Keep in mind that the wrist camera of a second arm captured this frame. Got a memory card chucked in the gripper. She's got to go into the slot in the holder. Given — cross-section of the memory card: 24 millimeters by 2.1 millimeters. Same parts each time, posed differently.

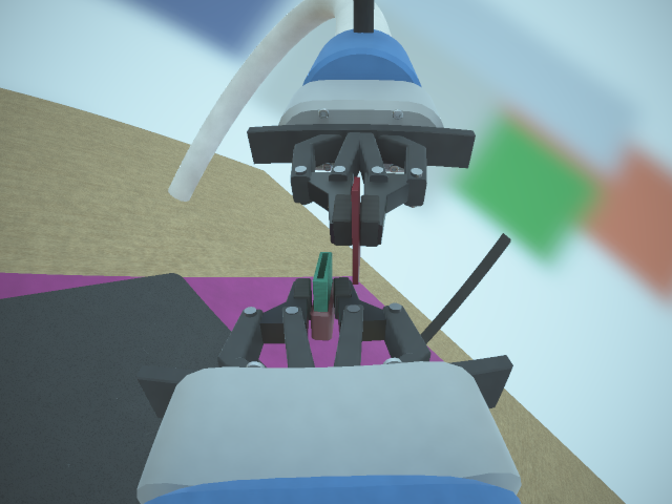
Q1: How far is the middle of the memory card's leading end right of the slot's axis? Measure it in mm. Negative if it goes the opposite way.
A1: 13
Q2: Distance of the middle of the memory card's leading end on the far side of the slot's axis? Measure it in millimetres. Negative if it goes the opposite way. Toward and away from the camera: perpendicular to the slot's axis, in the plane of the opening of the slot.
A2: -13
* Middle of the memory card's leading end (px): (356, 269)
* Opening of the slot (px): (323, 264)
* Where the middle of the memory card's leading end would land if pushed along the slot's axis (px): (356, 279)

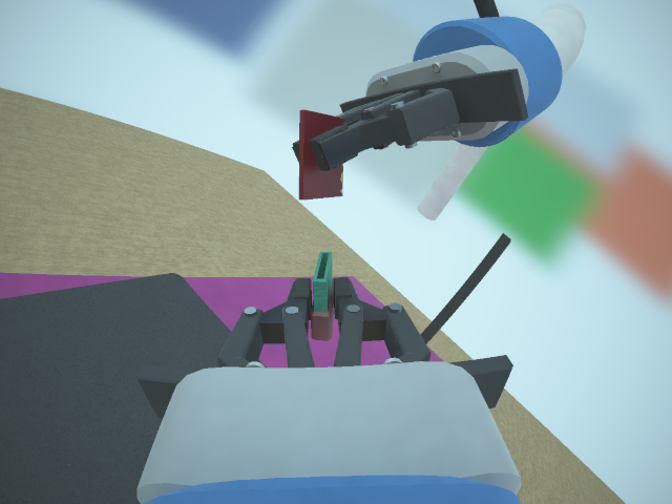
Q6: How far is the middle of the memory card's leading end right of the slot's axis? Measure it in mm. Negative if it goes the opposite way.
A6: 0
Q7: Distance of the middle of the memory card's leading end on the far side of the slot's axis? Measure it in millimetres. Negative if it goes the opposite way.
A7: 0
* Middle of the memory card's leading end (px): (322, 198)
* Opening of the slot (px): (323, 264)
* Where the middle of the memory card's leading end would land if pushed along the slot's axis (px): (323, 264)

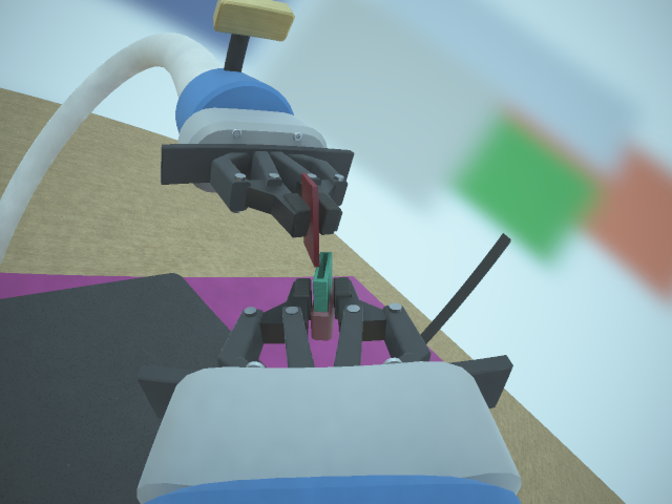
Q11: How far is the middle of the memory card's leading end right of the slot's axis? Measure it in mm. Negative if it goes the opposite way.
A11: -5
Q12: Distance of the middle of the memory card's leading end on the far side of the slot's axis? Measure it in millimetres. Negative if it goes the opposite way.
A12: 5
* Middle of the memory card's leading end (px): (310, 254)
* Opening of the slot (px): (323, 264)
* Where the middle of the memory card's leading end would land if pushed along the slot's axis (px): (311, 260)

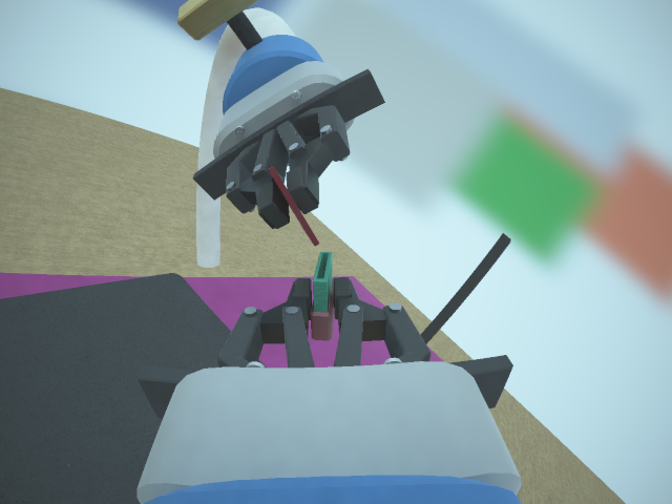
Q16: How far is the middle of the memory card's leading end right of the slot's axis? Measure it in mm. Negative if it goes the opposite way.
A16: -4
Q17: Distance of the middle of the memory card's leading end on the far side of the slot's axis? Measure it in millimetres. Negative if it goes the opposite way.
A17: -1
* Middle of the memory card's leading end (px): (312, 238)
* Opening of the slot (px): (323, 264)
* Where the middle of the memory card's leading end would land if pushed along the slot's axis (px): (313, 265)

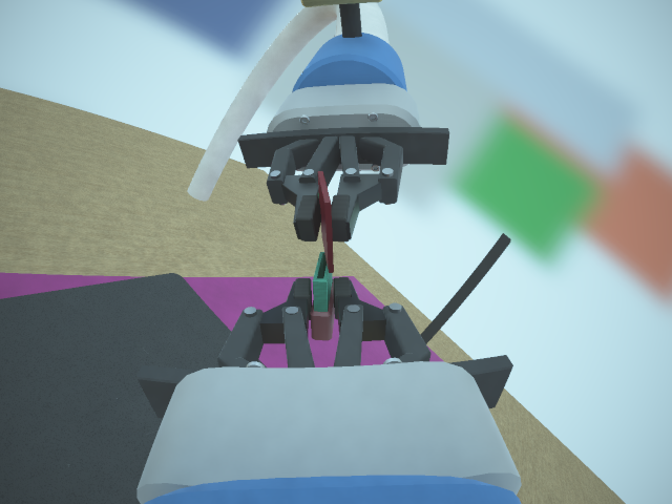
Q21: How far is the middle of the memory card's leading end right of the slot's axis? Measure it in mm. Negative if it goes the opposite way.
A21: 2
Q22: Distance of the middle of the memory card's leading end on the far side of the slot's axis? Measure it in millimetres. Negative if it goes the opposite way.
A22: 3
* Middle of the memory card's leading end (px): (327, 253)
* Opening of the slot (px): (323, 264)
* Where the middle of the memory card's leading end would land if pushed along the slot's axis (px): (327, 261)

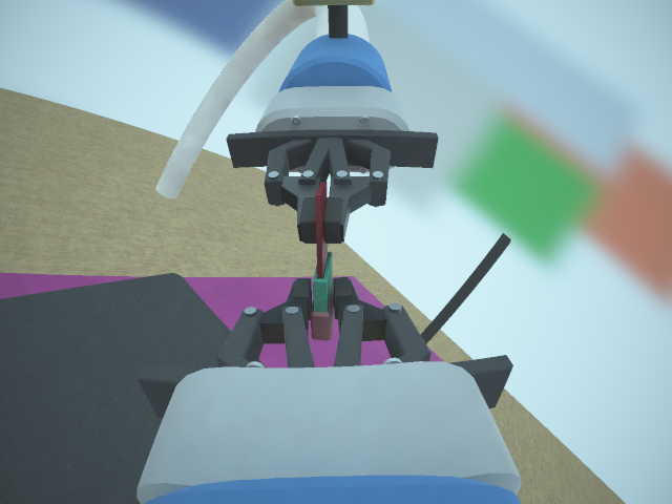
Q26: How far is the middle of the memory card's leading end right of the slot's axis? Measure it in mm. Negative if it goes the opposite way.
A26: 0
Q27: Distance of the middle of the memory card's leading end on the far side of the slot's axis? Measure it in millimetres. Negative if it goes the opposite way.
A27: 0
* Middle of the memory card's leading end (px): (323, 264)
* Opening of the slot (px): (323, 264)
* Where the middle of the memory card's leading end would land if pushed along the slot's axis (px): (323, 264)

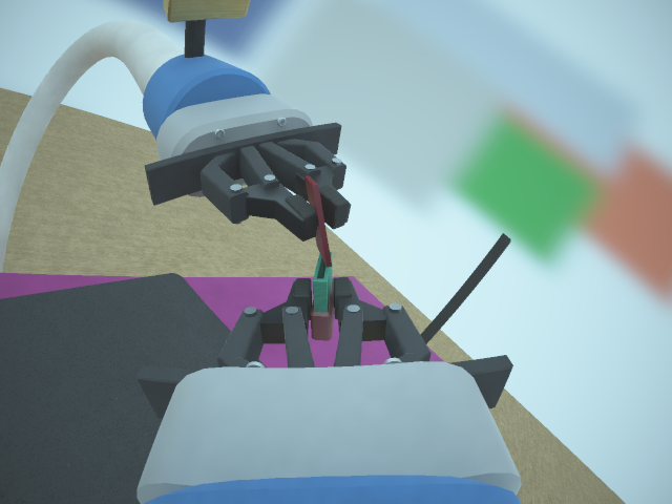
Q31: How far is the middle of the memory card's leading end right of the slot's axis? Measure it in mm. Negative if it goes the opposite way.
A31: 0
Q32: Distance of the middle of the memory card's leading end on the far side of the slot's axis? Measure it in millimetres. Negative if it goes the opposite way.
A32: 2
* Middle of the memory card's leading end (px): (323, 255)
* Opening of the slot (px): (323, 264)
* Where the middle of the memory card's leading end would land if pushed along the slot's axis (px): (324, 262)

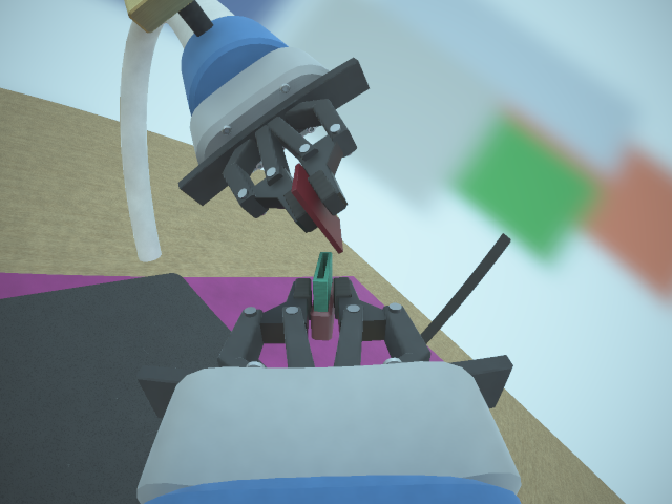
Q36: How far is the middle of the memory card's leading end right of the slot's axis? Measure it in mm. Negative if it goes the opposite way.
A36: 7
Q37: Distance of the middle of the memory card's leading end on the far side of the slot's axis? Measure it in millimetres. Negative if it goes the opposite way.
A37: 6
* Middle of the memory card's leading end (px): (339, 235)
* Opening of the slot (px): (323, 264)
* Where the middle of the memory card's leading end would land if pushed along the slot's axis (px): (339, 258)
